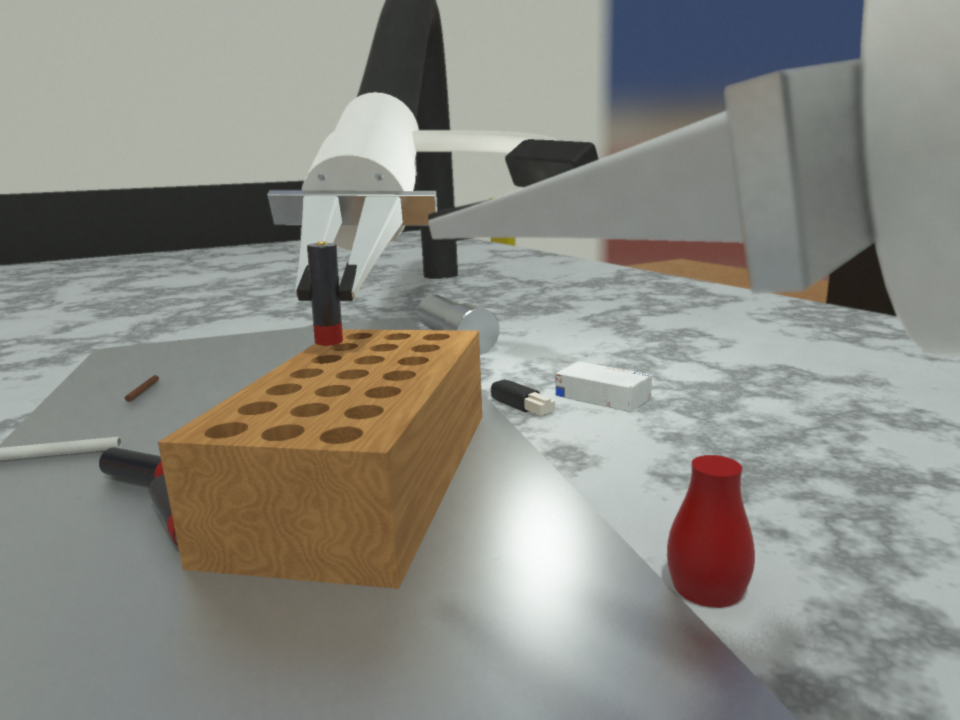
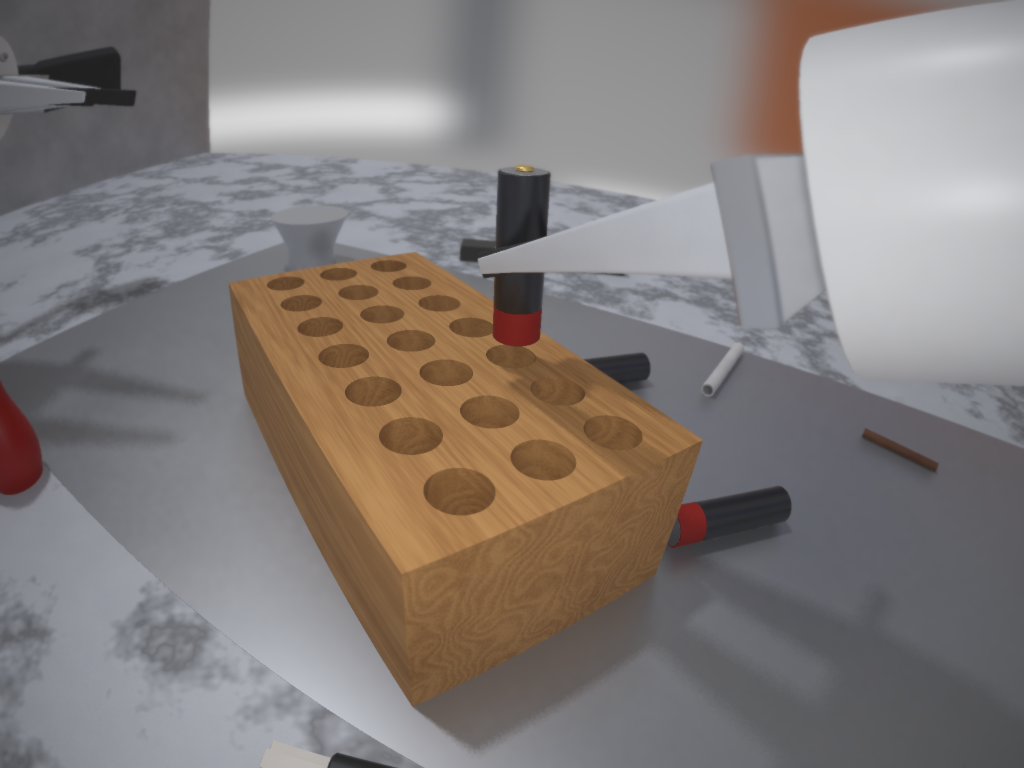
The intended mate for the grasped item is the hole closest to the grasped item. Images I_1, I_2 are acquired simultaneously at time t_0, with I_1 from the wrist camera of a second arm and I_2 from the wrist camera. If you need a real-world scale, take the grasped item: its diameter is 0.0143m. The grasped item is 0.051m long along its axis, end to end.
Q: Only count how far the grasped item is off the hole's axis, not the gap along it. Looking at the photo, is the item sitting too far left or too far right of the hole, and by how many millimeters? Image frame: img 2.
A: Too far right, 1.0 mm

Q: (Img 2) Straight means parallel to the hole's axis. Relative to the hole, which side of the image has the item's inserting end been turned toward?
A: Right

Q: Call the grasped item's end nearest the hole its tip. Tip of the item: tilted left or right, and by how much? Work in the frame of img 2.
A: Right by 3°

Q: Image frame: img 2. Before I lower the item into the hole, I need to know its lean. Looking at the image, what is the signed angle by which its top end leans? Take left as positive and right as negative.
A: 3°

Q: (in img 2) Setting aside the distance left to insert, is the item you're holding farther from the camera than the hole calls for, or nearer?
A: Nearer
